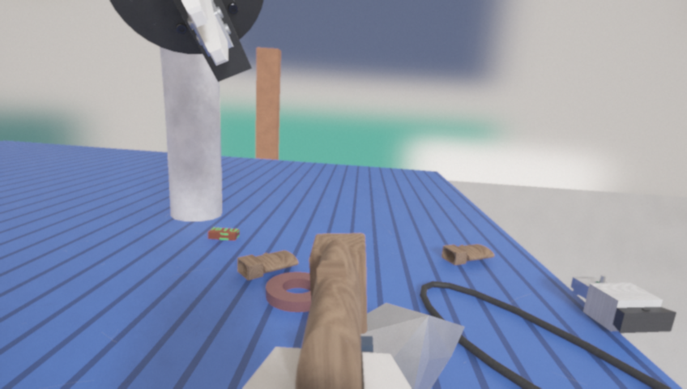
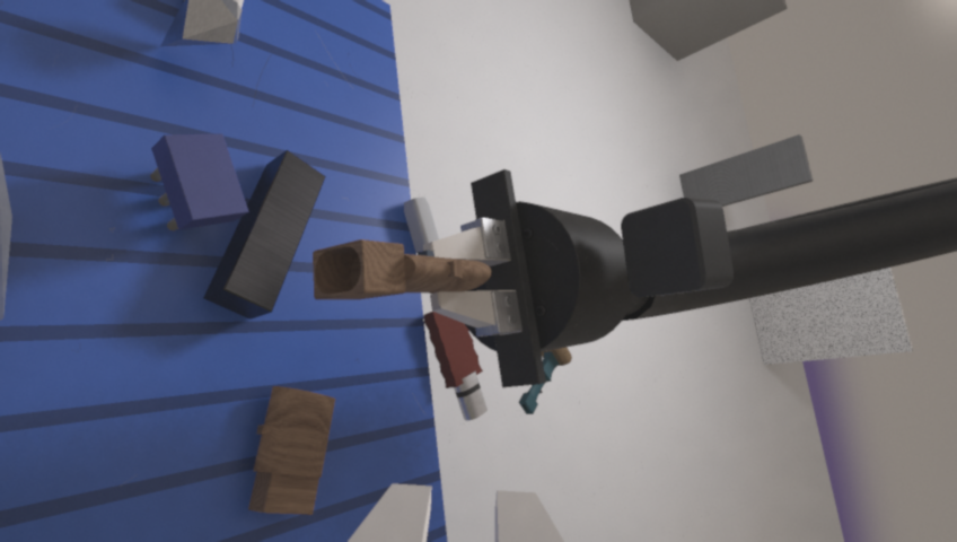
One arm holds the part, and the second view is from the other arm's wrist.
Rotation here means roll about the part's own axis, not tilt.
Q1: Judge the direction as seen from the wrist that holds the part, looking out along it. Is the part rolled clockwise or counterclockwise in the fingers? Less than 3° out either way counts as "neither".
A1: counterclockwise
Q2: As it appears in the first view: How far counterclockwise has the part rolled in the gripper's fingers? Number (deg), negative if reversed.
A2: 5
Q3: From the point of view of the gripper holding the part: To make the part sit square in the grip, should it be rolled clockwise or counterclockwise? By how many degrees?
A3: clockwise, 5°
